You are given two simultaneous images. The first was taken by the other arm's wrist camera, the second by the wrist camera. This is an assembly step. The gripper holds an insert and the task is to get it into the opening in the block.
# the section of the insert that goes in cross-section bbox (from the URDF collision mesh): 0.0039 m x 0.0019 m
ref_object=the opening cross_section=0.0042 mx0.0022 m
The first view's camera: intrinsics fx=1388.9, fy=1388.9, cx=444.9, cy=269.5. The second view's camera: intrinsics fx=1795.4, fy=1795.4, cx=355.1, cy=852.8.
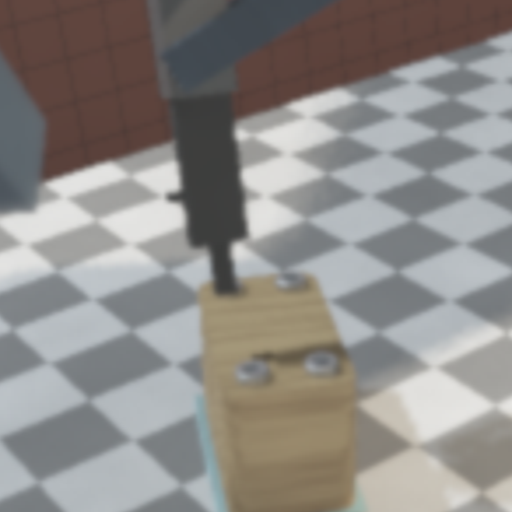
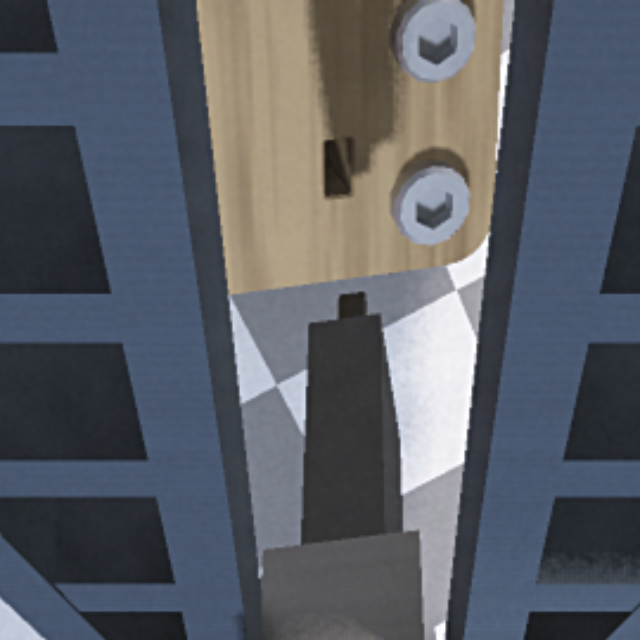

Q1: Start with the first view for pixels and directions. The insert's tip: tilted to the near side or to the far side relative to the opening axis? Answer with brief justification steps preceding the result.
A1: If it were straight, the insert would be seen about 62° from end-on
It's seen about 78° from end-on
Its tail end leans 78 - 62 = 16° to the far side, so its tip points to the near side
Final answer: near side
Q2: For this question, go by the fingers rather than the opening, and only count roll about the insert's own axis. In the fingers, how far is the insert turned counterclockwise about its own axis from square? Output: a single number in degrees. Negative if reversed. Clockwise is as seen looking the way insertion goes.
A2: 9
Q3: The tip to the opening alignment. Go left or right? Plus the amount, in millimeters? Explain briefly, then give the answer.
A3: Tip at (226, 293), opening at (264, 355)
Gap along the axis ≈ 11.7 mm
Pushed straight in, it lands at (229, 352)
Its miss has a component of 35.3 px left
Scale that way ≈ 5.75 px/mm
Offset = 35.3 / 5.75 = 6.1 mm
Final answer: right, 6.1 mm
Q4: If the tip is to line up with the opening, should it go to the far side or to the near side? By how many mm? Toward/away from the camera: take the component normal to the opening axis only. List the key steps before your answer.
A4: The first view: tip at (226, 293), opening at (264, 355)
The second view: tip at (355, 316), opening at (338, 168)
Let g be the gap along the axis, d the offset away from the first view's camera, and s the offset to the right in the first view
s ≈ -6.1 mm
In the first view it looks 10.8 mm out along the axis: 0.87 g + 0.5 d + 0.01 s = 10.8
In the second view it looks 8.6 mm out along the axis: 0.44 g - 0.58 d - 0.68 s = 8.6
Solving: g = 11.8 mm, d = 1.2 mm
Final answer: near side, 1.2 mm
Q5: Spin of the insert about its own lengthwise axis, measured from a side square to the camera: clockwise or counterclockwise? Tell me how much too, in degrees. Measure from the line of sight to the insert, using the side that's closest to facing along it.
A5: Can't tell exactly from this view: somewhere between 16° clockwise and 55° counterclockwise. A closer look or another angle would help.
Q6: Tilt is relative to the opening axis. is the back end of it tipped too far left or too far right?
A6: left
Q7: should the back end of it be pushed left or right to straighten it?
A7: right
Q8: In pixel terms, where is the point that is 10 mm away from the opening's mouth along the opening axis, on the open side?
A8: (262, 305)
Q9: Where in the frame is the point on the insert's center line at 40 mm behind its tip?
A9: (194, 60)
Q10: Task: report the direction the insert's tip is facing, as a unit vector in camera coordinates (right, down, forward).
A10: [0.10, 0.97, 0.20]
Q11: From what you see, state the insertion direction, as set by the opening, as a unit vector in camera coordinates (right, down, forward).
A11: [-0.03, 0.89, 0.45]
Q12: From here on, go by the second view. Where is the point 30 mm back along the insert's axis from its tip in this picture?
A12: (355, 571)
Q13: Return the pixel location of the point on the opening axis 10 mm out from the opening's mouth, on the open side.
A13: (377, 222)
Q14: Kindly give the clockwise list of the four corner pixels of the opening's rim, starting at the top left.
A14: (323, 141), (352, 138), (352, 194), (324, 197)
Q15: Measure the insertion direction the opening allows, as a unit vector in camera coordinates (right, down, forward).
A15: [-0.28, -0.65, 0.71]
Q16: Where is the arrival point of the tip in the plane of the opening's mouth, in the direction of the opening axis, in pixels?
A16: (312, 249)
